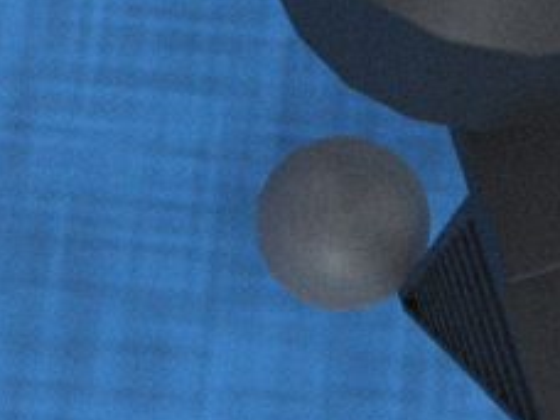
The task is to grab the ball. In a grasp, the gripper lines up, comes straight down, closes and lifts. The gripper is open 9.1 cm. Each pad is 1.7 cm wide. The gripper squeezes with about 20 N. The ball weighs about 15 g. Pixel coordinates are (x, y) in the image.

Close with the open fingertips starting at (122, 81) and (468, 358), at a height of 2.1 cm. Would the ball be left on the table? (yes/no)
no
